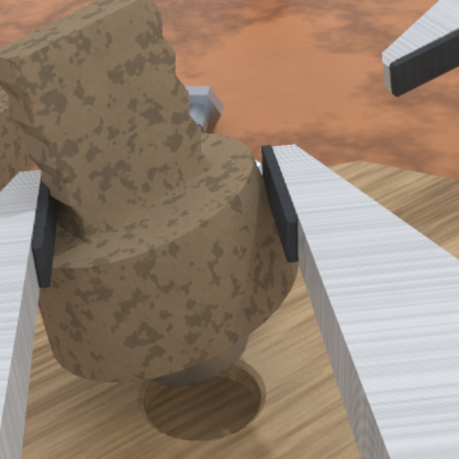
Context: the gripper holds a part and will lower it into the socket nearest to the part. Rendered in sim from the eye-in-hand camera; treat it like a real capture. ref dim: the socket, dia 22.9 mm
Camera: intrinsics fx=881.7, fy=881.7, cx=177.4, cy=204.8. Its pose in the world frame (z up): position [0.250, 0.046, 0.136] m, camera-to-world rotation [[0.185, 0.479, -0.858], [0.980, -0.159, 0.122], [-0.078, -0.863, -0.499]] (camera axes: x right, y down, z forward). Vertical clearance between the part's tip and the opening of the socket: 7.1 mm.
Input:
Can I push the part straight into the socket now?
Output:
No. Tilt the part's top 13° to the right, pivoting on its tip. Shift the part 0.6 mm to the right and 5.4 mm nearer to the camera. Then slide it straight in.

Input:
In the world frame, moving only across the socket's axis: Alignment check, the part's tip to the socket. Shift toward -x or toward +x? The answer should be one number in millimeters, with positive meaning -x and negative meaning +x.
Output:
-5.4

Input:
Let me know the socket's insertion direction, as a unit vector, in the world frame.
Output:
[0.00, 0.00, -1.00]

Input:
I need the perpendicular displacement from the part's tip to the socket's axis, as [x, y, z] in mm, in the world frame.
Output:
[5.4, -0.2, 0.0]

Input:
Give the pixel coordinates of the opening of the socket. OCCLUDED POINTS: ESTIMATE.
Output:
(201, 393)

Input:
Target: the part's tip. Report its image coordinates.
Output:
(194, 348)

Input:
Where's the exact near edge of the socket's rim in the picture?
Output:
(205, 436)

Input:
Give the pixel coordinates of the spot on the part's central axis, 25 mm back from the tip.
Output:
(154, 243)

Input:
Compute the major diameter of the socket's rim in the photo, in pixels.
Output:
118

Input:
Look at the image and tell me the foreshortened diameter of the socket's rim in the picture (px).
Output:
81

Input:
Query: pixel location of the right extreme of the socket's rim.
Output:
(260, 388)

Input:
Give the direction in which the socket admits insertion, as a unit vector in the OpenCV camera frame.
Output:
[0.08, 0.86, 0.50]

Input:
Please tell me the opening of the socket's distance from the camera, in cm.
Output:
17.5 cm

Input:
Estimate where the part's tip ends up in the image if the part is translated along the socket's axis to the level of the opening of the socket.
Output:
(197, 375)

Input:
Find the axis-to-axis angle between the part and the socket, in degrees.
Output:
13
